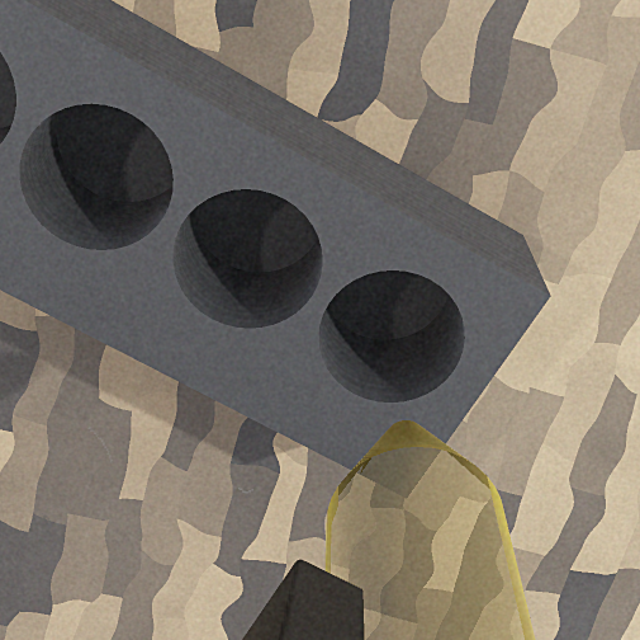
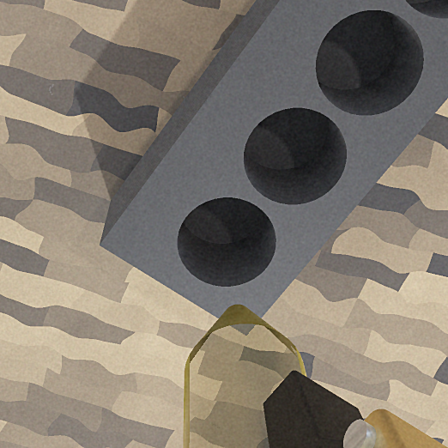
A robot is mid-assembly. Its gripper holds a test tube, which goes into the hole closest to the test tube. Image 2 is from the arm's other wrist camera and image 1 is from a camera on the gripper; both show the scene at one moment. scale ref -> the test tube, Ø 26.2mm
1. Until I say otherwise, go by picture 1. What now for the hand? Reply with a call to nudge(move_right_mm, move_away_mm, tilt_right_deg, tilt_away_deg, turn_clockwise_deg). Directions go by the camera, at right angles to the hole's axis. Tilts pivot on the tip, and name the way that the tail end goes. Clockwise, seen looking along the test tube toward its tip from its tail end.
nudge(-0.5, 0.8, 0, 0, 0)
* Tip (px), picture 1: [405, 437]
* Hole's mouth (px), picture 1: [391, 337]
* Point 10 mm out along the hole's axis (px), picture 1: [394, 361]
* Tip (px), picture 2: [237, 315]
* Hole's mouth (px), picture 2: [226, 243]
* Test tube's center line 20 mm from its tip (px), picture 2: [243, 365]
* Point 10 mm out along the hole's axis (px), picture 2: [228, 259]
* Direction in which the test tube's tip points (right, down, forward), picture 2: [0.00, -0.32, 0.95]
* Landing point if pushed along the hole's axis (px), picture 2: [229, 244]
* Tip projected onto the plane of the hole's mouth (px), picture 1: [394, 334]
